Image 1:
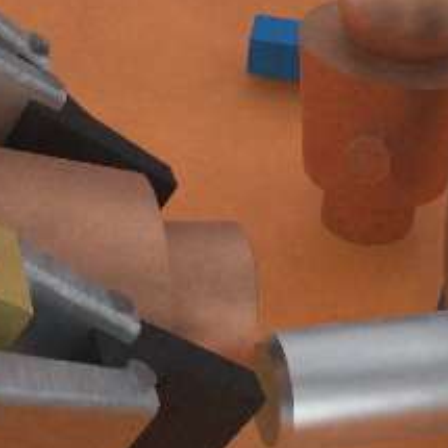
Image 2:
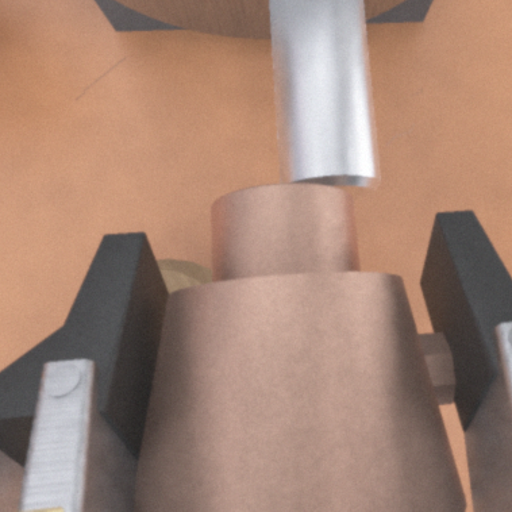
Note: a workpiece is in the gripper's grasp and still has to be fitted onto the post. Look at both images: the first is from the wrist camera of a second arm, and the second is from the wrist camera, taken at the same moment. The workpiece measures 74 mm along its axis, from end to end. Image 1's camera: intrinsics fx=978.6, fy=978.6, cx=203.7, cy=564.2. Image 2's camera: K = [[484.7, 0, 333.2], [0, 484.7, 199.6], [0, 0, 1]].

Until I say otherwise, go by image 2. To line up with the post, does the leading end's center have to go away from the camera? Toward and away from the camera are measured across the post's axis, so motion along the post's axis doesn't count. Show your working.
Image 2: leading end at [283, 204], post at [331, 195]
Image 1: leading end at [233, 304], post at [264, 396]
Let g be the gap along the axis, d the offset away from image 2's camera, and s the offset to the right in image 2
s ≈ -10.9 mm
In image 2 it looks 1.2 mm out along the axis: 0.98 g + 0.2 d + 0.01 s = 1.2
In image 1 it looks -17.6 mm across the axis (down is positive): 0.75 d + 0.66 s = -17.6
Solving: g = 4.2 mm, d = -13.9 mm
Final answer: yes
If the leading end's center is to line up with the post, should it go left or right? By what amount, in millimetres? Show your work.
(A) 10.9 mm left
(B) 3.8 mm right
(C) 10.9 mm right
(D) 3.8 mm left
Leading end at [283, 204], post at [331, 195]
Gap along the axis ≈ 4.1 mm
Pushed straight on, it lands at [282, 185]
Its miss has a component of 48.2 px left
Scale that way ≈ 4.43 px/mm
Offset = 48.2 / 4.43 = 10.9 mm
Final answer: C
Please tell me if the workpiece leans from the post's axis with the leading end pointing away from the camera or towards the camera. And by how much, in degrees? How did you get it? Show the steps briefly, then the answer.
If it were straight, the workpiece would be seen about 79° from end-on
It's seen about 74° from end-on
Its tail end leans 79 - 74 = 5° towards the camera, so its leading end points away from the camera
Final answer: away, 5°
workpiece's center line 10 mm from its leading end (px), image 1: [182, 305]
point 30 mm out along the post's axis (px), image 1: [109, 415]
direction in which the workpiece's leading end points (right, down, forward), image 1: [0.96, -0.10, 0.26]
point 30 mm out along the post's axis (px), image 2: [341, 323]
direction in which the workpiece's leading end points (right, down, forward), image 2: [-0.08, -0.96, 0.27]
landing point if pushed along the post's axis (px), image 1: [254, 302]
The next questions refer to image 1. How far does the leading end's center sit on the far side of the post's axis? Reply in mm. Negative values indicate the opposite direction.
-0.1
